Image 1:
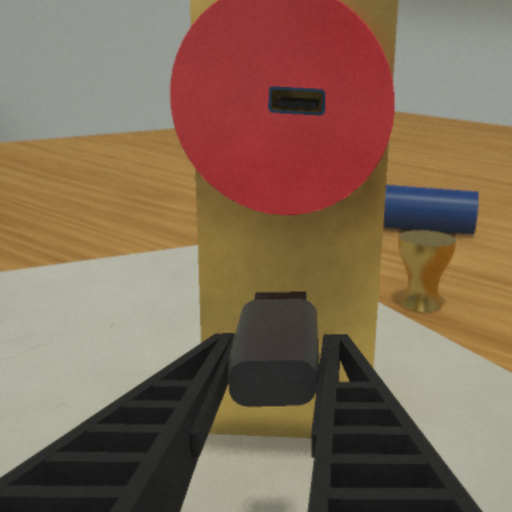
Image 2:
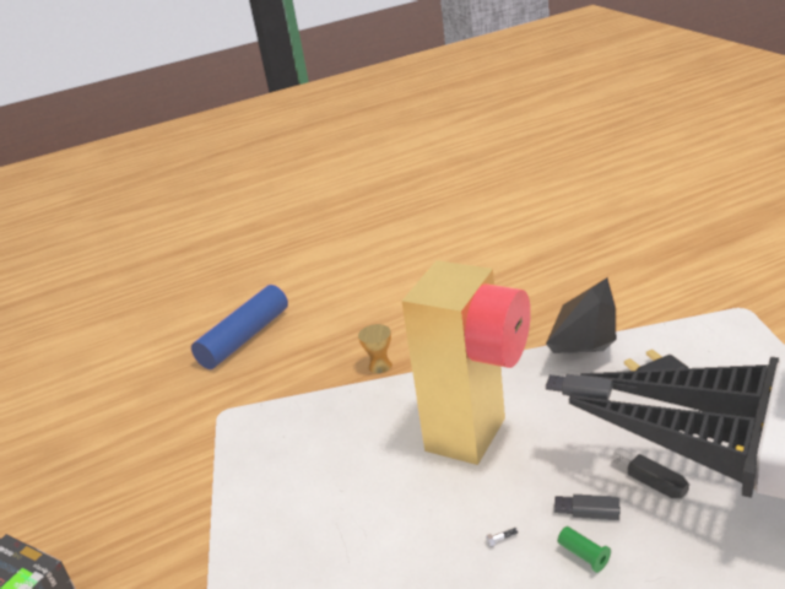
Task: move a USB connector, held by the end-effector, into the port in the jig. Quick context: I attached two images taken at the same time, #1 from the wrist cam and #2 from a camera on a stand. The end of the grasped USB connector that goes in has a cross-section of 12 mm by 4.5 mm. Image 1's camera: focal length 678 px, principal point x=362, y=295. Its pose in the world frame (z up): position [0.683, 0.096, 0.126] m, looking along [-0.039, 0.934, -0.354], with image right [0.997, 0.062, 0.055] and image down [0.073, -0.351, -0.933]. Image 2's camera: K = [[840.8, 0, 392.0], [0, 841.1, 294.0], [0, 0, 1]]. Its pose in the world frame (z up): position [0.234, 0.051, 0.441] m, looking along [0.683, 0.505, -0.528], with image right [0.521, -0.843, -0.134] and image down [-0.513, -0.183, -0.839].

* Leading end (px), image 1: x=281, y=300
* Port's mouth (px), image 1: x=296, y=100
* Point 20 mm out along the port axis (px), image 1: x=288, y=109
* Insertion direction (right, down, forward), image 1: [-0.01, -0.36, 0.93]
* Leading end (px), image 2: x=547, y=382
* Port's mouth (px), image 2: x=518, y=324
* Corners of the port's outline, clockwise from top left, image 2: x=521, y=316, x=521, y=322, x=515, y=332, x=515, y=326
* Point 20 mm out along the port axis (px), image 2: x=546, y=329
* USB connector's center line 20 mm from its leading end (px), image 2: x=575, y=386
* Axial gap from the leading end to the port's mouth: 19 mm
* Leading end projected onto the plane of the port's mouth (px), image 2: x=521, y=376
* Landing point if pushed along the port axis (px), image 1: x=288, y=274
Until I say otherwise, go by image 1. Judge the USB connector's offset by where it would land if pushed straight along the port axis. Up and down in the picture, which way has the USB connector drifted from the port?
Down
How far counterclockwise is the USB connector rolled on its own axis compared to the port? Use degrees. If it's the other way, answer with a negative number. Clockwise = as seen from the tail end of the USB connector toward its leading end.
2
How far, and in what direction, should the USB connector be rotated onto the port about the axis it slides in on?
2 degrees clockwise
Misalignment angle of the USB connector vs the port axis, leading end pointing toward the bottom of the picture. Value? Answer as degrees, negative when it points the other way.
1
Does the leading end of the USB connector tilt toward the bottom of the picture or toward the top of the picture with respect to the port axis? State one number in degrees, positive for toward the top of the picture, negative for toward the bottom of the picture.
-1
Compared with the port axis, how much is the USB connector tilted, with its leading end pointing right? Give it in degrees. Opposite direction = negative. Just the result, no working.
-4
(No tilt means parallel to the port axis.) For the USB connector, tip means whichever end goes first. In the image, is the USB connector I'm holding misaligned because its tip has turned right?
No
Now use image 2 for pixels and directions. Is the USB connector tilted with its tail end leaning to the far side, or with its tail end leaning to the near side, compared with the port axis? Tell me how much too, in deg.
2° to the far side
